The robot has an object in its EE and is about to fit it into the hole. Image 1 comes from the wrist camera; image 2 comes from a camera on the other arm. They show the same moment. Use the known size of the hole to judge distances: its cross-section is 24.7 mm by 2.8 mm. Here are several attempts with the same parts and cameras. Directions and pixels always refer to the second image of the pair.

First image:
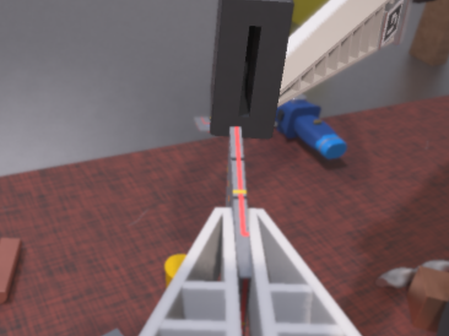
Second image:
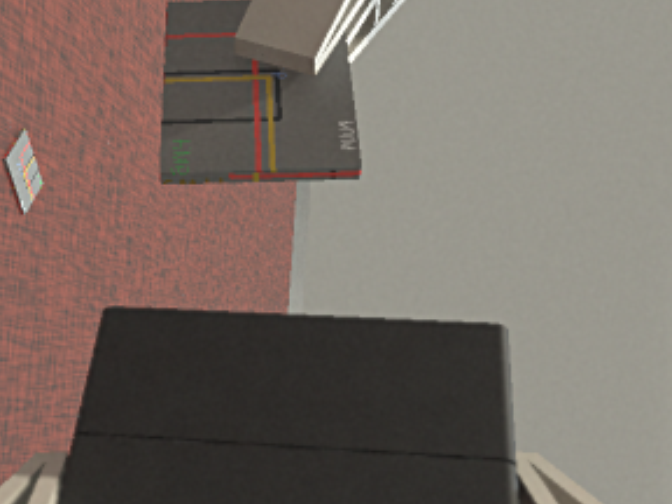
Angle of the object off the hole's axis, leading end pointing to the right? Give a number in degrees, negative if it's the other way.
7
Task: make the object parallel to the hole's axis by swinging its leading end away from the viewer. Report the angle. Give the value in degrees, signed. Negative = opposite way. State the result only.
0
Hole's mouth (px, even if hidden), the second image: (302, 358)

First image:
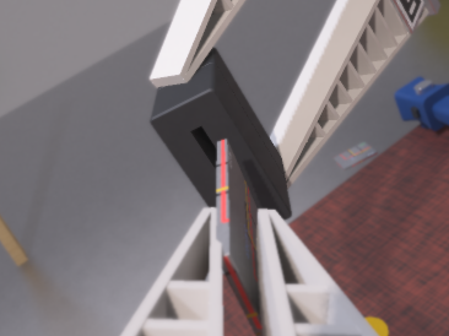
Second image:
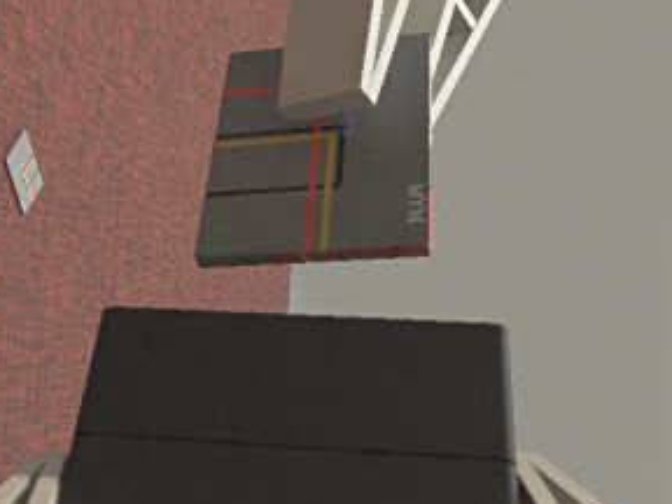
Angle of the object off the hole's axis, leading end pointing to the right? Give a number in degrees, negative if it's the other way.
0
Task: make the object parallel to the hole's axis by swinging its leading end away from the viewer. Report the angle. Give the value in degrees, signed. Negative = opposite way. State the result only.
0
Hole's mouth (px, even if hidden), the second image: (302, 358)

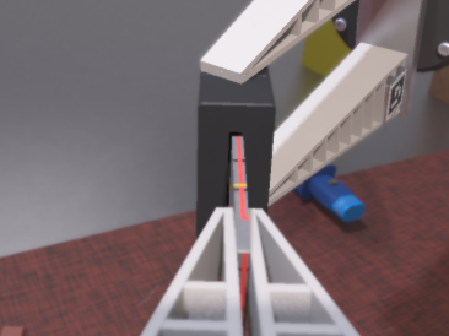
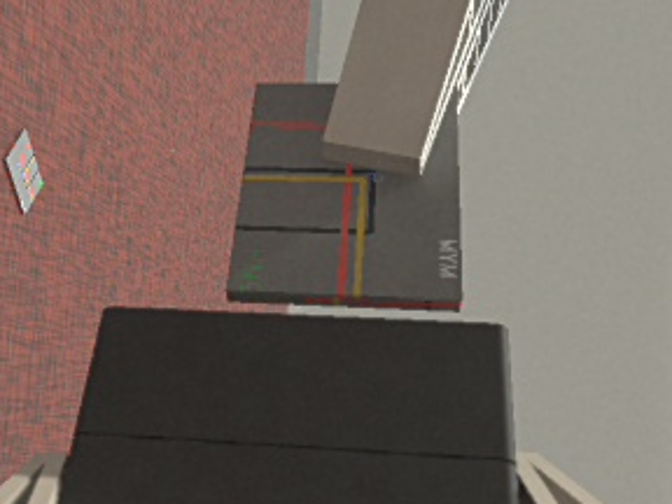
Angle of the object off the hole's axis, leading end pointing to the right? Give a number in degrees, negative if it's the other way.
0
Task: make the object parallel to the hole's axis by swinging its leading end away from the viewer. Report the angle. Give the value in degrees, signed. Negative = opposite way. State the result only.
0
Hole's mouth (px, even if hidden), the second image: (302, 358)

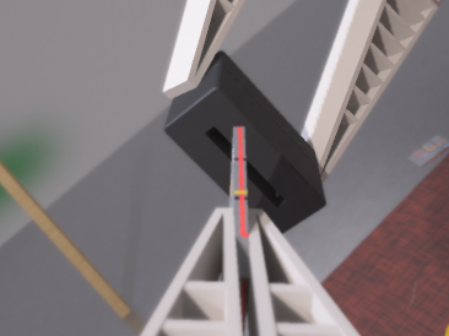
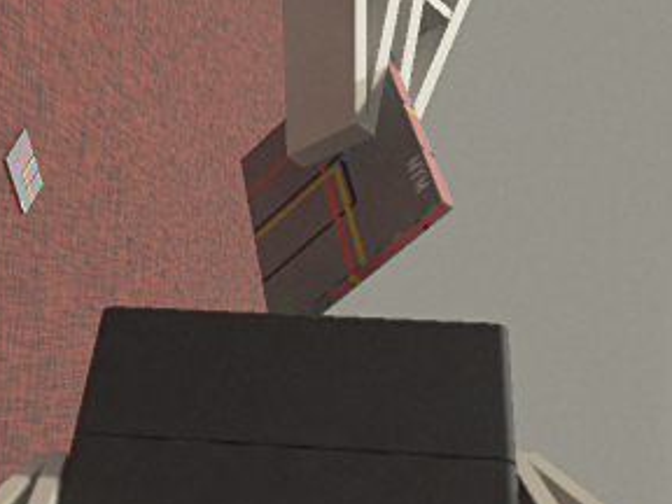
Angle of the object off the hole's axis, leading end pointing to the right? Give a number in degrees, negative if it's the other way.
13
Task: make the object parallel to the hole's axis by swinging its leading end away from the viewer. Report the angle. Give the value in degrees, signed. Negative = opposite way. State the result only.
10
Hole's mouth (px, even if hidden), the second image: (302, 358)
